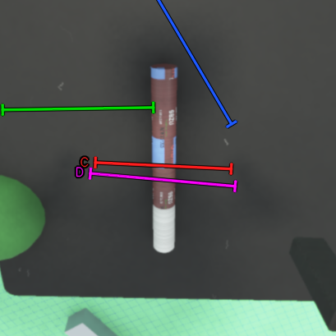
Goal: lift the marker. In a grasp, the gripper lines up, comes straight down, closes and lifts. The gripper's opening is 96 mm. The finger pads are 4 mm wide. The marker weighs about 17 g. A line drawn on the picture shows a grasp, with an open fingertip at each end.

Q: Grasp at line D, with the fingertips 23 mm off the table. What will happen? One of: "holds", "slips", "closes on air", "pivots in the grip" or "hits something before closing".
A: closes on air
